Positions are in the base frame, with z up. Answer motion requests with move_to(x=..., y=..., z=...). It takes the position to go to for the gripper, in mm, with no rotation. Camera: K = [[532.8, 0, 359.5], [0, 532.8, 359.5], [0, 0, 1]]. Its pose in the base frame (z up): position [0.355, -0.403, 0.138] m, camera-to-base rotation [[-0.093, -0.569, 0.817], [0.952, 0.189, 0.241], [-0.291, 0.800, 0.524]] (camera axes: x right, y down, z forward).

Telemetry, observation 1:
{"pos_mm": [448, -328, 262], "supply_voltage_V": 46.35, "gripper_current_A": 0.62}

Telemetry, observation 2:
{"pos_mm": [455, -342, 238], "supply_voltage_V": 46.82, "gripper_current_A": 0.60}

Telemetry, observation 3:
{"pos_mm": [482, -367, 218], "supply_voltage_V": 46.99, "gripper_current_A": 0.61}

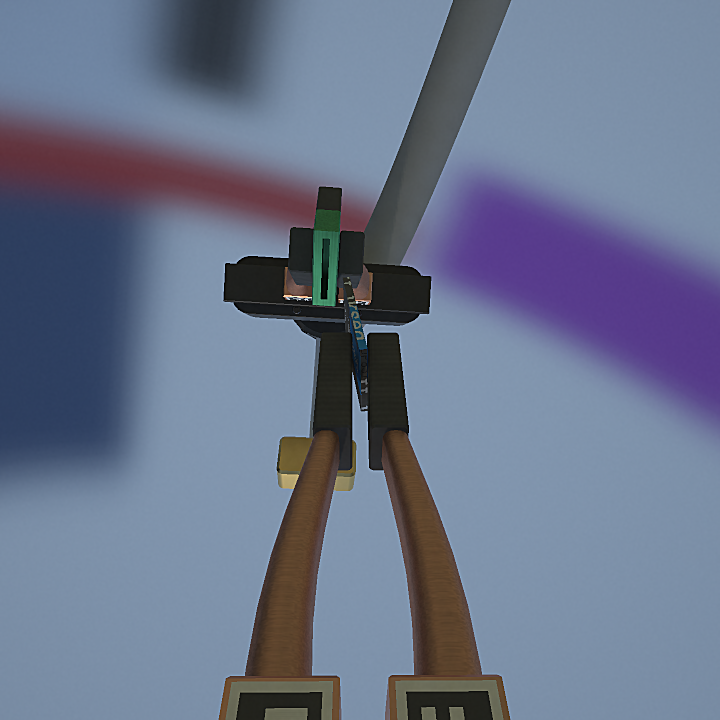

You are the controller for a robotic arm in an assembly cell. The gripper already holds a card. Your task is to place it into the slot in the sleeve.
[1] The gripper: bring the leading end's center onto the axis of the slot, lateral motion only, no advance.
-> move_to(x=483, y=-375, z=220)
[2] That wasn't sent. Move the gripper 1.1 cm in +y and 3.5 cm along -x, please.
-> move_to(x=447, y=-356, z=218)
